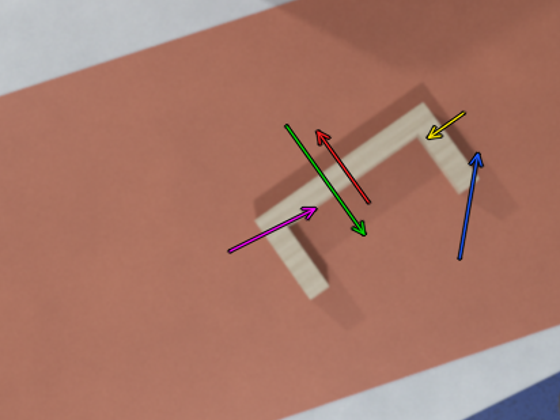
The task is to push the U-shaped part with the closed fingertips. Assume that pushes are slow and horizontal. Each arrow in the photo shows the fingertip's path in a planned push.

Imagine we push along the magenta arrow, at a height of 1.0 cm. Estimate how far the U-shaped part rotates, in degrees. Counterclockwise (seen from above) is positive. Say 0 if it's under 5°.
0

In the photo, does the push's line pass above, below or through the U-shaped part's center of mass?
Through it

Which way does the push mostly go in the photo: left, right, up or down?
right

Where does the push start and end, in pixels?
From (229, 251) to (314, 208)
